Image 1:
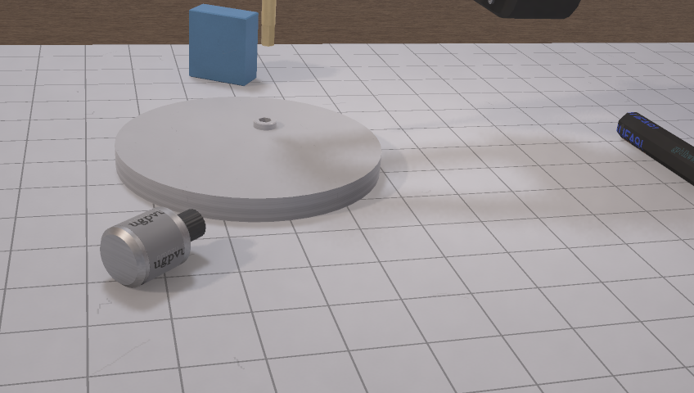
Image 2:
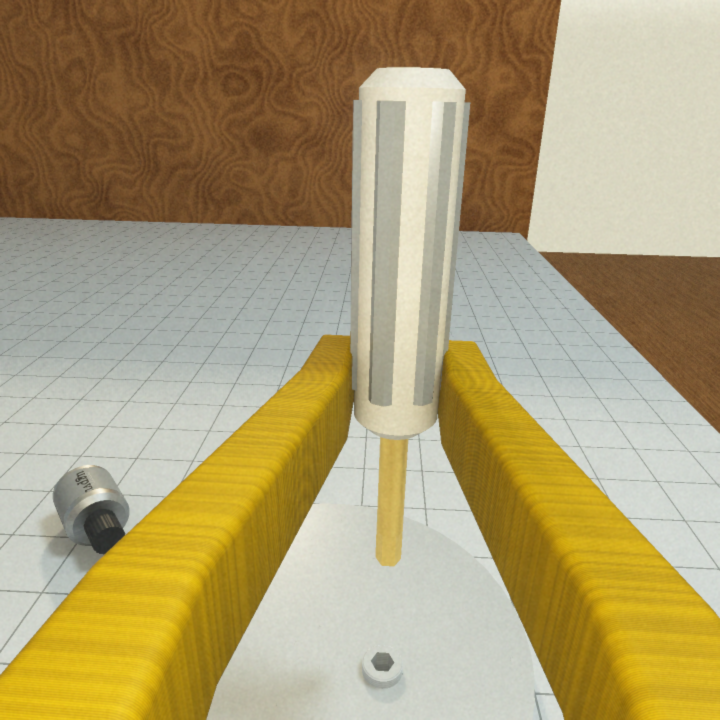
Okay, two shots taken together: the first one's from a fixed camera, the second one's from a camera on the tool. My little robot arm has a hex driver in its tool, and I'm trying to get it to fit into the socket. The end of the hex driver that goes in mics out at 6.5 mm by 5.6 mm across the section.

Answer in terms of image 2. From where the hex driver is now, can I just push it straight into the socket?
Yes. It's lined up and straight, so guide it straight in.
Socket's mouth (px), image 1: (265, 119)
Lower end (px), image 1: (267, 44)
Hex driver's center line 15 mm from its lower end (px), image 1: (268, 13)
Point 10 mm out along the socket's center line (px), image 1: (265, 100)
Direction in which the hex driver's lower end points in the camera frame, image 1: [-0.07, 0.90, 0.43]
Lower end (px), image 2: (388, 559)
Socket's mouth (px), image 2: (382, 661)
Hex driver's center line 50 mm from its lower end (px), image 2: (397, 382)
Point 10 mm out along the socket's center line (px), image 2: (383, 636)
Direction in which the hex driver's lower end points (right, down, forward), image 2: [-0.02, 0.91, 0.41]
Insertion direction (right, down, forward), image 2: [-0.02, 0.91, 0.41]
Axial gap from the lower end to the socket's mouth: 37.6 mm
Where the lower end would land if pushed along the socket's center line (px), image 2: (382, 661)
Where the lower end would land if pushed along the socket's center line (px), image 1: (265, 119)
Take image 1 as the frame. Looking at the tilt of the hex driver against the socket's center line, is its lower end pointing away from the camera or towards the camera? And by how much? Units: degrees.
Away, 0.1 degrees
